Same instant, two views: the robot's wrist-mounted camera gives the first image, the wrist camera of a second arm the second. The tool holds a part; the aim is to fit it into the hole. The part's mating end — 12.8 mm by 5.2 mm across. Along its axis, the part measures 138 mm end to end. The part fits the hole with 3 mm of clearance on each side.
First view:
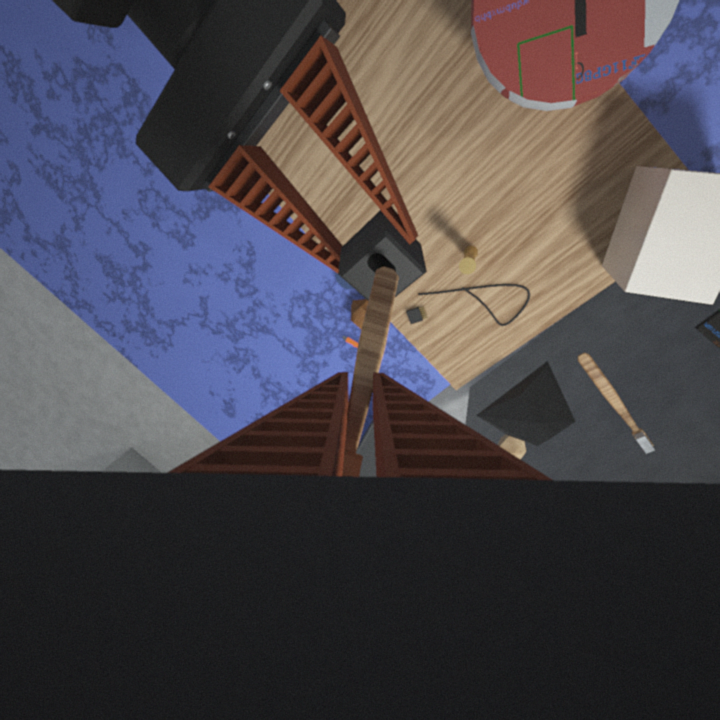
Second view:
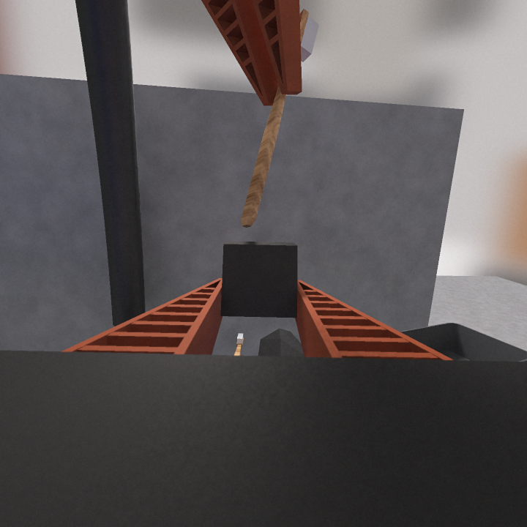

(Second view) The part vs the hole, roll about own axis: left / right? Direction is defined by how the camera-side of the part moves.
Right
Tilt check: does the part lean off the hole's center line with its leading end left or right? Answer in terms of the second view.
Left
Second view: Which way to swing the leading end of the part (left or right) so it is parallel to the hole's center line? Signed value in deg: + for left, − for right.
-12.7
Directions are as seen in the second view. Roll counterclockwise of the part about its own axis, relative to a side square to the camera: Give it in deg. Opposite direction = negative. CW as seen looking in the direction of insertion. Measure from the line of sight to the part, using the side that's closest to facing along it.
22.7
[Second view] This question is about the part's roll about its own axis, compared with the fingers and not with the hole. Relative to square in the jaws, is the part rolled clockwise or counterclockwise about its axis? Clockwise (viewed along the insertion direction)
Clockwise
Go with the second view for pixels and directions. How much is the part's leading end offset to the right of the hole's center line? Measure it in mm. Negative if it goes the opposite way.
-4.8
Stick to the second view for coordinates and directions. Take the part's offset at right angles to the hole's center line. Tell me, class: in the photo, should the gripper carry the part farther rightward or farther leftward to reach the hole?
It should carry it farther rightward.
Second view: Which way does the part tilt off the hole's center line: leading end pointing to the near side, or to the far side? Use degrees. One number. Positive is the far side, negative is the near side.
0.6
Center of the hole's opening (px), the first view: (381, 266)
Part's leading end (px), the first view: (388, 270)
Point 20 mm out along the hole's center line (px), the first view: (382, 284)
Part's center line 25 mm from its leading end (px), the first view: (381, 300)
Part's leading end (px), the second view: (246, 226)
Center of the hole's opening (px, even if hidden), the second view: (254, 245)
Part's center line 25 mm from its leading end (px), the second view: (257, 184)
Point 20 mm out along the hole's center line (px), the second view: (255, 211)
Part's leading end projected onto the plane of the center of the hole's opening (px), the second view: (245, 245)
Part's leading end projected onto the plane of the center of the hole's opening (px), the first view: (387, 260)
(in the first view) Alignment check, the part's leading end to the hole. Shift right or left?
Left
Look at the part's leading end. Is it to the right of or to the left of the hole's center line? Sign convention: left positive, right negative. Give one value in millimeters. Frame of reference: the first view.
-3.5
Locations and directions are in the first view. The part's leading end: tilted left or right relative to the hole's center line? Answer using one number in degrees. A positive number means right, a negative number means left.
9.7
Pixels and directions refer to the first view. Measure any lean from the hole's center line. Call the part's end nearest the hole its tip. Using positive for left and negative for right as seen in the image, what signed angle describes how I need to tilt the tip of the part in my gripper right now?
9.7°
